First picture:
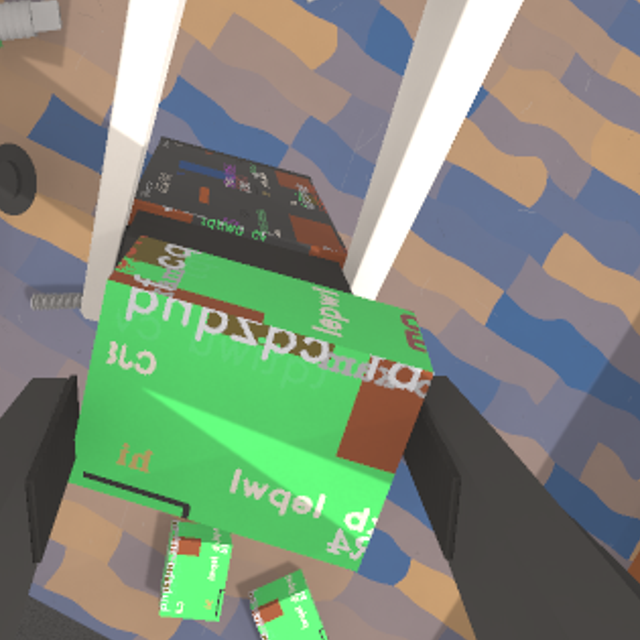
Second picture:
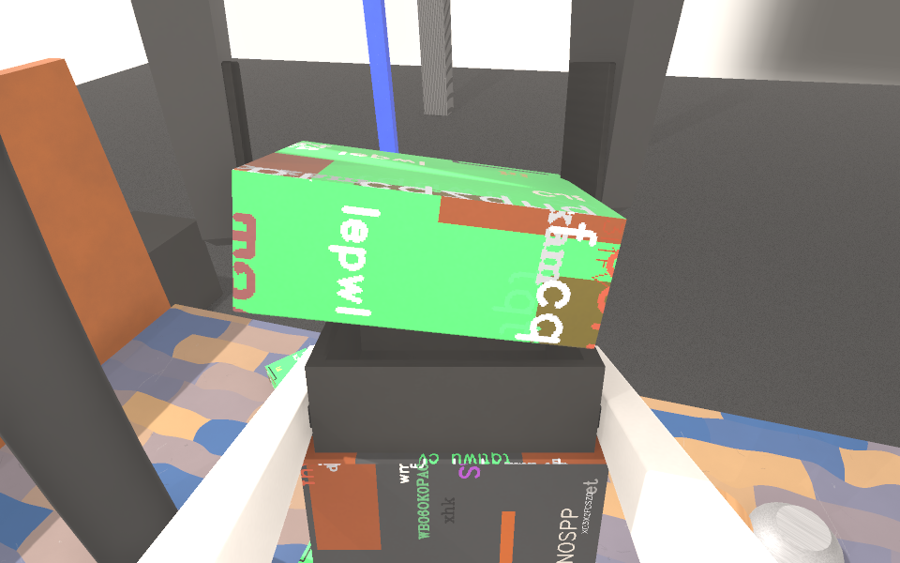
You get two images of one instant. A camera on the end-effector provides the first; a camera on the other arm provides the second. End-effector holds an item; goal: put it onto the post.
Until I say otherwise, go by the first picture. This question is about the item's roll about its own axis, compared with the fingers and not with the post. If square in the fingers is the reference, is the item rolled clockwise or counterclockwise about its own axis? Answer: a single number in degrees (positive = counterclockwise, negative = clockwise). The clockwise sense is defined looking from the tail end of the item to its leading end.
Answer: -13.8
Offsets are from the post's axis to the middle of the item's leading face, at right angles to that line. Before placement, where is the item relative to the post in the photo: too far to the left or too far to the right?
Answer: It's too far to the right.
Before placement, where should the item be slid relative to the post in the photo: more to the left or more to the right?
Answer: It should be slid more to the left.
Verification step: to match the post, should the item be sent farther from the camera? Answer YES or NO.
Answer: NO
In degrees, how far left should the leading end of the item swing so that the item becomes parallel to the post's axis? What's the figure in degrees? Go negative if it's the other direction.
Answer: 8.0
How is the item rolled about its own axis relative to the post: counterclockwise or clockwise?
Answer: Counterclockwise
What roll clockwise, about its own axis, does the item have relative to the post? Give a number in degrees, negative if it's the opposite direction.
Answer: -2.1
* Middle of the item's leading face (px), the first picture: (249, 363)
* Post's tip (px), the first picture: (217, 342)
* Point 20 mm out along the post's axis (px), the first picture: (216, 393)
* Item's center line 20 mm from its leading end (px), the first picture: (238, 422)
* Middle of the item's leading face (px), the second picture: (420, 283)
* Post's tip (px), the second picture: (454, 317)
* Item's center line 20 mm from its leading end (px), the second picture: (432, 185)
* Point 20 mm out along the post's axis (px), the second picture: (454, 225)
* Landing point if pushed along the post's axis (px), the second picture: (421, 319)
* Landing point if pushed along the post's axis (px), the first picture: (247, 344)
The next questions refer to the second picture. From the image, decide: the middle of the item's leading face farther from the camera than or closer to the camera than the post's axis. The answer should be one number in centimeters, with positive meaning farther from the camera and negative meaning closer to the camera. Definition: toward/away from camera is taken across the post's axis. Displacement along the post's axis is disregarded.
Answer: -0.12
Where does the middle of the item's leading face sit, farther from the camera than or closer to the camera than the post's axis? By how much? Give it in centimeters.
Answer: Closer, 0.12 cm
